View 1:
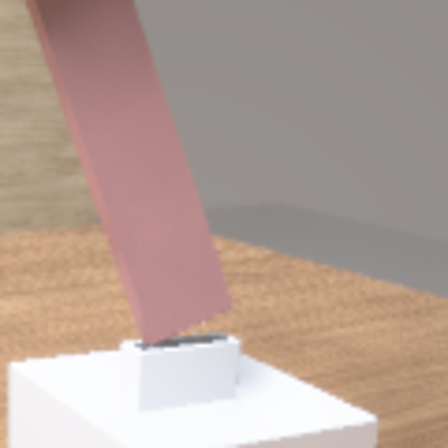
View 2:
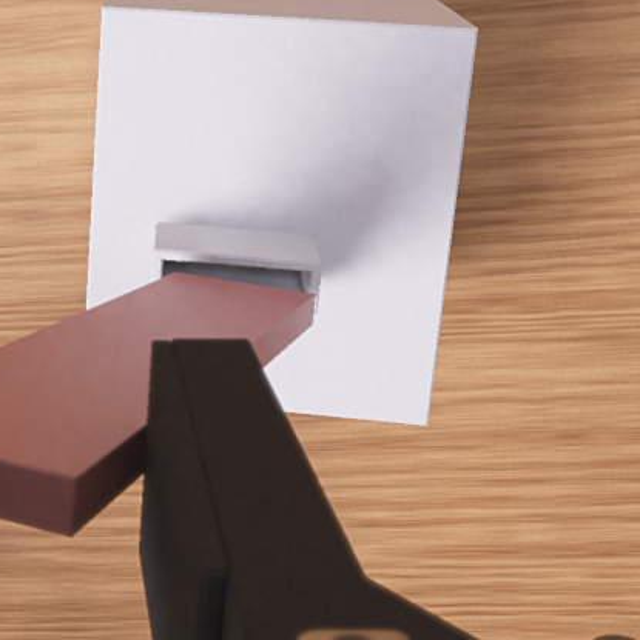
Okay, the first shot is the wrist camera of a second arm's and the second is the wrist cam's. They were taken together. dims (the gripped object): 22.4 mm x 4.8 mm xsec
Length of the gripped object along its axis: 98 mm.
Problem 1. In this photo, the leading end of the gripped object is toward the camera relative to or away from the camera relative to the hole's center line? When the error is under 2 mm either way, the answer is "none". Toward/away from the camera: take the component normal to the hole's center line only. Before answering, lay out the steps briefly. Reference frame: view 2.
View 2: leading end at [242, 297], hole at [235, 282]
View 1: leading end at [189, 325], hole at [181, 341]
Let g be the gap along the axis, d the offset away from view 2's camera, and s the offset to the right in view 2
s ≈ 1.0 mm
In view 2 it looks 2.3 mm out along the axis: 0.37 g + 0.93 d - 0.01 s = 2.3
In view 1 it looks 3.6 mm out along the axis: 0.96 g - 0.2 d + 0.18 s = 3.6
Solving: g = 3.8 mm, d = 1.0 mm
So: none
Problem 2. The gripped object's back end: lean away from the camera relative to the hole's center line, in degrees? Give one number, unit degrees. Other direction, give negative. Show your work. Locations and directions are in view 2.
Leading end at [242, 297]
50 mm back along its center line: [138, 360]
If it were straight, that would be at [258, 463]
The difference has a component of 95.4 px toward the camera
At about 7.88 px/mm, that's 95.4 / 7.88 = 12.1 mm
Its back end leans asin(12.1 / 50) = 14° that way, so its leading end points away from the camera
So: -14
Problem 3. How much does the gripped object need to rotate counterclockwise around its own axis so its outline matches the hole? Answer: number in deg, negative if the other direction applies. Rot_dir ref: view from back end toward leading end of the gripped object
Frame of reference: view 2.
-1
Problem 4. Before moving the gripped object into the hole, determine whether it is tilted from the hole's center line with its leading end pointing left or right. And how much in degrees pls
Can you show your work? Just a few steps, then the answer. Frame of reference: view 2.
Leading end at [242, 297]
50 mm back along its center line: [138, 360]
If it were straight, that would be at [258, 463]
The difference has a component of 110.7 px left
At about 8.63 px/mm, that's 110.7 / 8.63 = 12.8 mm
Its back end leans asin(12.8 / 50) = 15° that way, so its leading end points right
So: right, 15 deg
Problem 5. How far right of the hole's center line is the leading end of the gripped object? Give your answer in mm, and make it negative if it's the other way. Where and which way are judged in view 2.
+1.0
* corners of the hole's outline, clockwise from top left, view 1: [130, 343], [218, 333], [232, 339], [142, 350]
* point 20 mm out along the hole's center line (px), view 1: [186, 254]
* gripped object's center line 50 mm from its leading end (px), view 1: [118, 112]
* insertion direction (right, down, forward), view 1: [-0.04, 0.95, 0.31]
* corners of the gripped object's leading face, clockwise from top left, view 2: [175, 272], [316, 293], [313, 324], [172, 301]
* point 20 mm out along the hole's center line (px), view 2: [239, 334]
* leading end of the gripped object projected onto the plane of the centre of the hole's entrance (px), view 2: [241, 288]
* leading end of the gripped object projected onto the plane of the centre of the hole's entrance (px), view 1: [188, 341]
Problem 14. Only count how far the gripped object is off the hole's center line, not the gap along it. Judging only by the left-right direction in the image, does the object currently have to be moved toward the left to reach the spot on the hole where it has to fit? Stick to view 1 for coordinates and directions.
Yes
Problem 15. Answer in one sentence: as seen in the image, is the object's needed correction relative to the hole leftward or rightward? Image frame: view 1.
Its needed correction is leftward.
